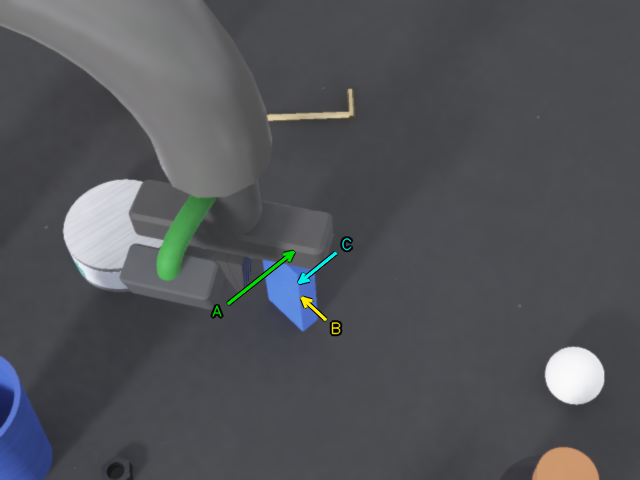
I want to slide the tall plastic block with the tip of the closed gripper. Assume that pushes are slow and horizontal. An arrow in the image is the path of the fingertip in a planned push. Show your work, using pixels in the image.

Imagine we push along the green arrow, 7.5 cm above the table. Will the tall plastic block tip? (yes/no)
Center of mass: [289, 281]
Path: [228, 303] to [292, 252]
The push is 7.5 cm up, and the edge of the base is 0.8 cm past the center of mass.
Tipping takes table friction over about 0.1, and most tables have more.
Answer: yes
